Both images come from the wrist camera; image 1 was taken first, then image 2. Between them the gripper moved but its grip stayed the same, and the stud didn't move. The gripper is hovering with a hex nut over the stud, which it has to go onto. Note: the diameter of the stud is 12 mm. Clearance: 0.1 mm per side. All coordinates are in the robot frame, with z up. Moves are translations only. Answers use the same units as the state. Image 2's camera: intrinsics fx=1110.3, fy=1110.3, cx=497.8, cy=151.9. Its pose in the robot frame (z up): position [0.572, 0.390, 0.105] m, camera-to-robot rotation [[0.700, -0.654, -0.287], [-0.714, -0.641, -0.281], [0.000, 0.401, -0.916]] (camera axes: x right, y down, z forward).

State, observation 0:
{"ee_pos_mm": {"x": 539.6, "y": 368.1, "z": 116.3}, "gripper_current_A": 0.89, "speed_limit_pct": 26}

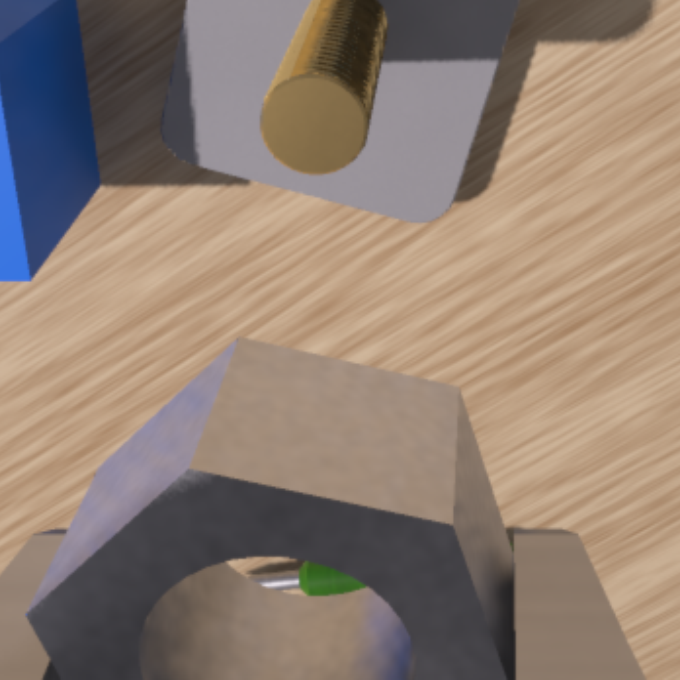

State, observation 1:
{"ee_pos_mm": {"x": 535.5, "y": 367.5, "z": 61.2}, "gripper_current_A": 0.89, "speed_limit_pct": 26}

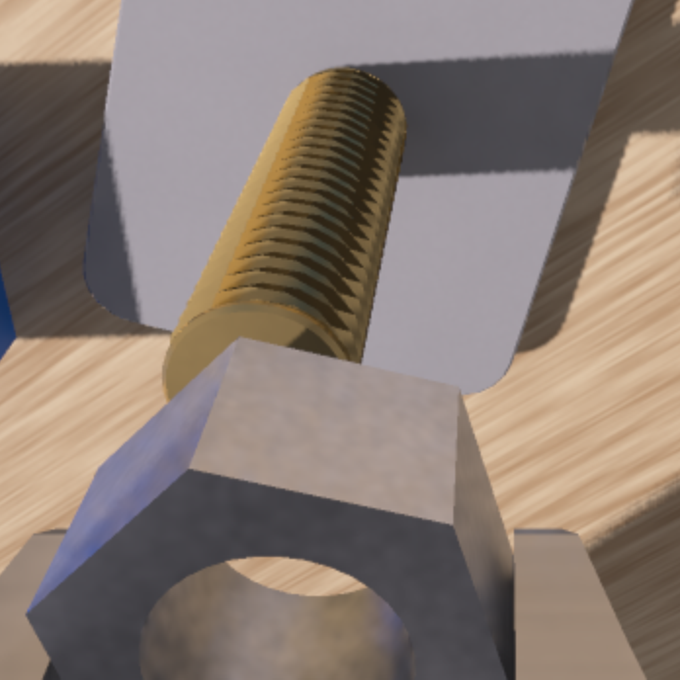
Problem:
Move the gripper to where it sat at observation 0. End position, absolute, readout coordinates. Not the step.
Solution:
{"x": 539.6, "y": 368.1, "z": 116.3}
